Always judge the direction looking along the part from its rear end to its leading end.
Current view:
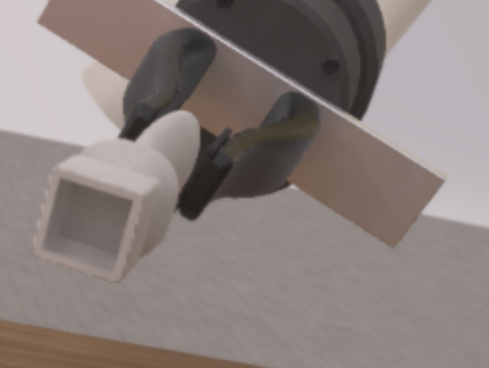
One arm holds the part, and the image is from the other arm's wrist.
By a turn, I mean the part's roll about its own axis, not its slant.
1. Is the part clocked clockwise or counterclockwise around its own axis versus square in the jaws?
Clockwise

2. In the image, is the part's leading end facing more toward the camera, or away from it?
Toward
